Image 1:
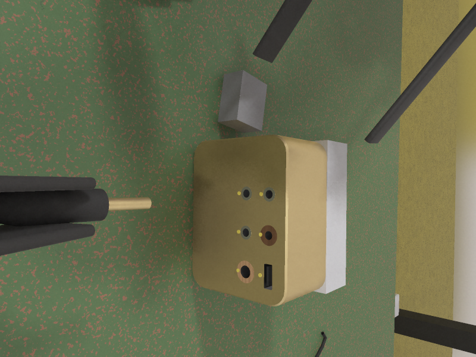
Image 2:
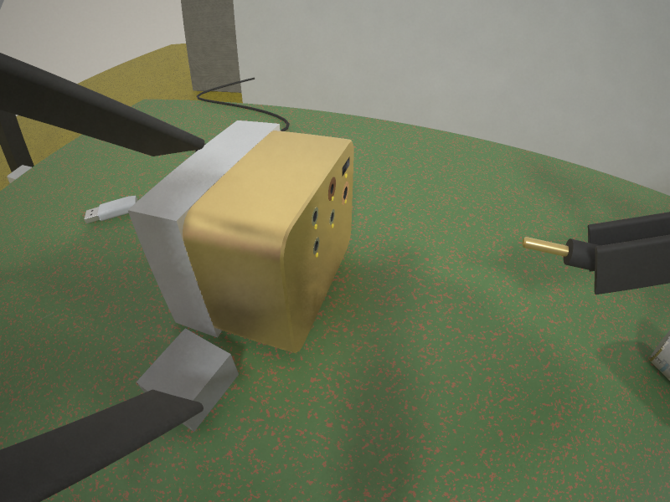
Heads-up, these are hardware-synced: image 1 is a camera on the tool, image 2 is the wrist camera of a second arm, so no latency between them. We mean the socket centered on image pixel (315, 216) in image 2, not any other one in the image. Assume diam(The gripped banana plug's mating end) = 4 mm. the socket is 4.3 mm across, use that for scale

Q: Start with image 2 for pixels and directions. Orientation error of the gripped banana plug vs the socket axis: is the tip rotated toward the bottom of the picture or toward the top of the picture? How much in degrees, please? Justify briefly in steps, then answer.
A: Tip at (523, 241)
20 mm back along its center line: (572, 252)
If it were straight, that would be at (572, 253)
The difference has a component of 0.7 px toward the top of the picture
At about 2.76 px/mm, that's 0.7 / 2.76 = 0.3 mm
Its rear end leans asin(0.3 / 20) = 1° that way, so its tip points toward the bottom of the picture
=> down, 1°

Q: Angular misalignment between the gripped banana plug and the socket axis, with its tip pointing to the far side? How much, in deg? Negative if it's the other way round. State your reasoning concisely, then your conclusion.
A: Tip at (523, 241)
20 mm back along its center line: (572, 252)
If it were straight, that would be at (572, 253)
The difference has a component of 0.4 px to the near side
At about 0.98 px/mm, that's 0.4 / 0.98 = 0.4 mm
Its rear end leans asin(0.4 / 20) = 1° that way, so its tip points to the far side
=> 1

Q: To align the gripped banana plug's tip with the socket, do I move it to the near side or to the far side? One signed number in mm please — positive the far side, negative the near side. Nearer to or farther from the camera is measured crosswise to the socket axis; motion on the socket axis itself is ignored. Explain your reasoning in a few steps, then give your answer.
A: Image 2: tip at (523, 241), socket at (315, 216)
Image 1: tip at (149, 203), socket at (269, 194)
Let g be the gap along the axis, d the offset away from image 2's camera, and s the offset downward in image 2
s ≈ -6.2 mm
In image 2 it looks 73.2 mm out along the axis: 0.96 g + 0.3 d + 0.01 s = 73.2
In image 1 it looks 1.9 mm across the axis (down is positive): 0.77 d - 0.64 s = 1.9
Solving: g = 77.2 mm, d = -2.7 mm
=> 2.7

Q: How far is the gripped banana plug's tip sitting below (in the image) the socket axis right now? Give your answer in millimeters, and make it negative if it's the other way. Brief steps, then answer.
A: Tip at (523, 241), socket at (315, 216)
Gap along the axis ≈ 77.5 mm
Pushed straight in, it lands at (315, 200)
Its miss has a component of 16.3 px toward the top of the picture
Scale that way ≈ 2.64 px/mm
Offset = 16.3 / 2.64 = 6.2 mm
=> -6.2
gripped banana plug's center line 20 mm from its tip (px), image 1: (94, 204)
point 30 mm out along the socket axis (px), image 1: (229, 195)
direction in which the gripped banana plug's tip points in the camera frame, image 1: [0.64, 0.02, 0.77]
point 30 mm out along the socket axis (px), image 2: (392, 231)
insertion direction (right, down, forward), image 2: [-0.95, -0.20, 0.23]
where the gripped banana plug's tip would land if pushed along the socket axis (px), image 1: (279, 197)

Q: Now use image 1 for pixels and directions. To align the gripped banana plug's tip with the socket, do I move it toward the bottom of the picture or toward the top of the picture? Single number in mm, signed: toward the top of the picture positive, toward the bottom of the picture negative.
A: 1.9
